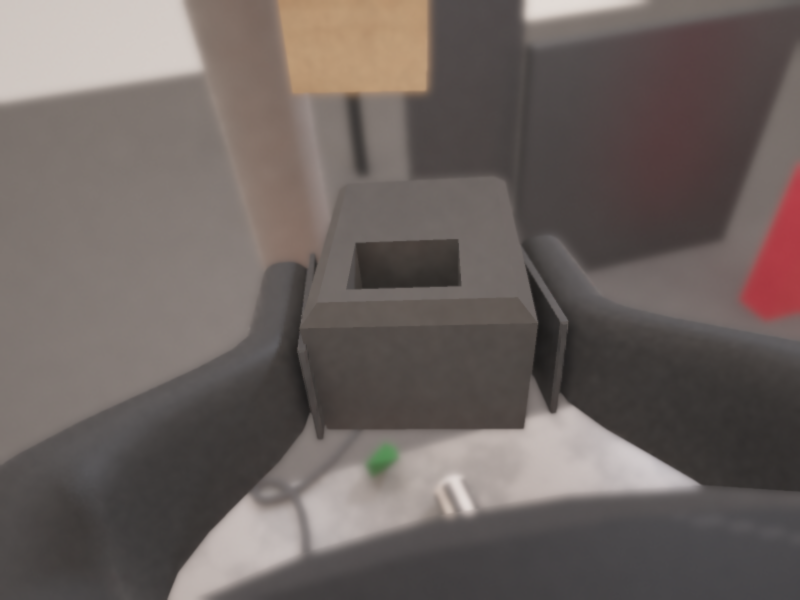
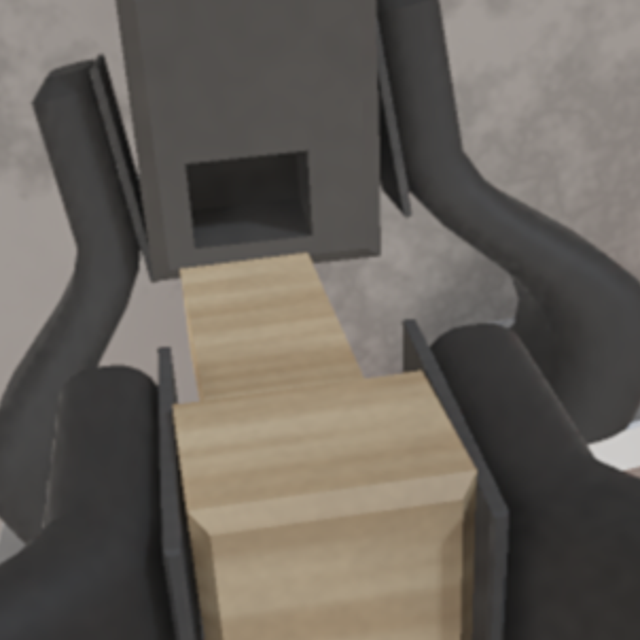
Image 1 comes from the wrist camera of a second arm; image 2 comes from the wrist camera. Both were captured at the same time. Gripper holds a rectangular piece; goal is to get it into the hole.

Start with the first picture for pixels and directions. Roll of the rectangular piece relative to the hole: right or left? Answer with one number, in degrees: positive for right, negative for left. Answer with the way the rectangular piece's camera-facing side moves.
0
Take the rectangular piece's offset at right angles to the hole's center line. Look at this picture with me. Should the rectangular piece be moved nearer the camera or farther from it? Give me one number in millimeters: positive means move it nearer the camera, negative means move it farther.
-1.3 mm
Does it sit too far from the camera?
No.
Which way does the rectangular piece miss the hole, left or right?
left
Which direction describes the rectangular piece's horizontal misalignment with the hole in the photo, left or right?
Left
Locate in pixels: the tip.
(363, 77)
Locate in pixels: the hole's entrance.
(404, 263)
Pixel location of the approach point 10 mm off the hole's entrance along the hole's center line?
(398, 182)
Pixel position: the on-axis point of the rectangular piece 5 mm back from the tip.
(358, 12)
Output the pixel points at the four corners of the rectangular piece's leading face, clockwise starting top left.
(308, 65), (427, 62), (426, 91), (292, 93)
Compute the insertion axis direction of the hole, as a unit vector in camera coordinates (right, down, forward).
[0.08, 0.77, 0.64]
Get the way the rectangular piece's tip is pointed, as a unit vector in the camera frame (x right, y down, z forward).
[0.04, 0.77, 0.64]
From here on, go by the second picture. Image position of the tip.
(247, 302)
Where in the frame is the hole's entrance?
(250, 200)
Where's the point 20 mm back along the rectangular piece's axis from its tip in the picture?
(282, 417)
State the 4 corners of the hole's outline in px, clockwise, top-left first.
(184, 163), (307, 150), (312, 235), (194, 249)
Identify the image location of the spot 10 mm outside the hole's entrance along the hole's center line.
(258, 236)
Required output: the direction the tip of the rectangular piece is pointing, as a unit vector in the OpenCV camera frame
[-0.12, -0.51, 0.85]
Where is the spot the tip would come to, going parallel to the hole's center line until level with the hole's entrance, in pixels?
(231, 217)
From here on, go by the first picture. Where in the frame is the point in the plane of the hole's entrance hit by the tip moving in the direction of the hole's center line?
(385, 271)
